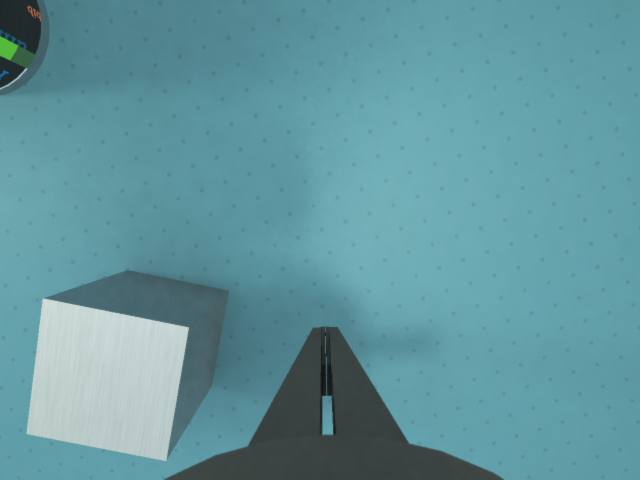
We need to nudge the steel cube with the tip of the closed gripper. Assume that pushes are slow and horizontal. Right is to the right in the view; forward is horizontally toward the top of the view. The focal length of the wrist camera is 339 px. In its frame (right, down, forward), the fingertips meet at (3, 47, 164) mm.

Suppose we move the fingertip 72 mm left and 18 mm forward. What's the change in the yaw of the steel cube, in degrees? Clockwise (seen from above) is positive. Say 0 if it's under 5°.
-33
